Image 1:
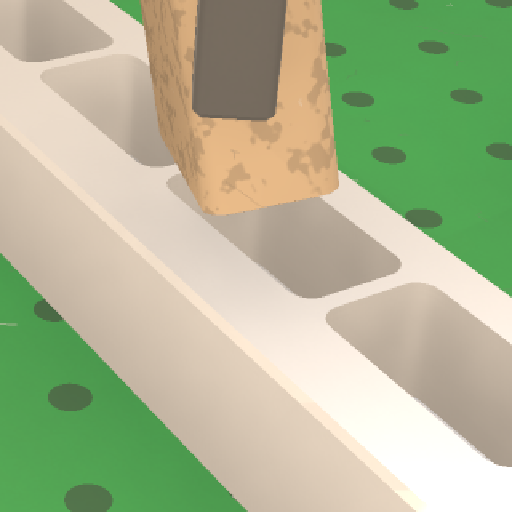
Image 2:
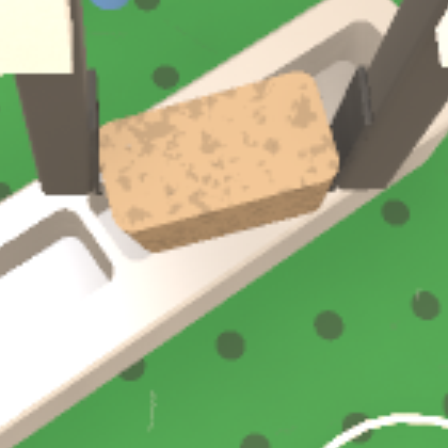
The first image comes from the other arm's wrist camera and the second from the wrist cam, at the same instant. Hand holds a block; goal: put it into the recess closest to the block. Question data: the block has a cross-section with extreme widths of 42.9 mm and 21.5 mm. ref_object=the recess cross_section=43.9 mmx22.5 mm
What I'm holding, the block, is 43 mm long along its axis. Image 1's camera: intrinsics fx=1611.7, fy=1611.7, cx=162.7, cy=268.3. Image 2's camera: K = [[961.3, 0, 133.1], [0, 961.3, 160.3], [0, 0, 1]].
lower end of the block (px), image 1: (244, 157)
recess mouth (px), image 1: (280, 222)
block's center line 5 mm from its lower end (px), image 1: (240, 128)
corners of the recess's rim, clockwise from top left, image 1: (157, 179), (260, 151), (411, 267), (302, 303)
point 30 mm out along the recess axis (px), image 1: (297, 65)
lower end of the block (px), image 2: (222, 187)
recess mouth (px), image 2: (179, 183)
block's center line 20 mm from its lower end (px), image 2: (219, 172)
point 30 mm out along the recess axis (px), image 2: (186, 134)
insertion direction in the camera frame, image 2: [-0.01, 0.38, 0.93]
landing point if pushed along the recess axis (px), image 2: (216, 212)
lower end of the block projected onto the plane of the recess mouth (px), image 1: (235, 247)
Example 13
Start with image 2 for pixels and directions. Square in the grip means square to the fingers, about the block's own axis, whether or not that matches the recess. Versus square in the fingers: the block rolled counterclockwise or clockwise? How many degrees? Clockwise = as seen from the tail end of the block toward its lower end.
13° counterclockwise
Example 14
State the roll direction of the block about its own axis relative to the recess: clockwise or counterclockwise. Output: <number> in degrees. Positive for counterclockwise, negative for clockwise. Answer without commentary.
-21
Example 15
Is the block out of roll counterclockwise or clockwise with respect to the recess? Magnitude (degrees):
21° clockwise
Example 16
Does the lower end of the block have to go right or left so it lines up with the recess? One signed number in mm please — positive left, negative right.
10
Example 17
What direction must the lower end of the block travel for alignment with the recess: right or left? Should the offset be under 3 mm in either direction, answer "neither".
left
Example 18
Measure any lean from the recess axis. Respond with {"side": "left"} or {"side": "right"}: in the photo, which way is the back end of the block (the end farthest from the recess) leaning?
{"side": "left"}
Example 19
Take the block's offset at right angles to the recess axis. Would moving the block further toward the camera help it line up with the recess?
No
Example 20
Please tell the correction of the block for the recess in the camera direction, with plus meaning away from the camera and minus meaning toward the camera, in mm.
+6 mm
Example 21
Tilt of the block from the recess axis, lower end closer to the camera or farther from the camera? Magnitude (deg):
13° farther
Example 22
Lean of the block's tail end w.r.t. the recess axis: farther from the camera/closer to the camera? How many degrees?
13° closer
